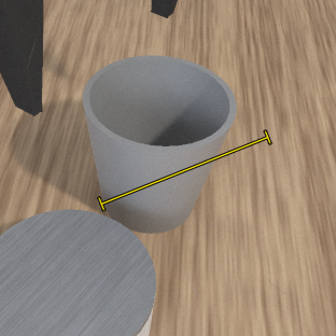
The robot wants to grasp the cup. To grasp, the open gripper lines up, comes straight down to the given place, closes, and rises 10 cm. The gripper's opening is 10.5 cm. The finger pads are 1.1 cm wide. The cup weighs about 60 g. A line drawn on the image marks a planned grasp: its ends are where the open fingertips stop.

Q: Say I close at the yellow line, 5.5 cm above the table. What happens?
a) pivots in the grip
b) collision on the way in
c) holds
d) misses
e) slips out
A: e
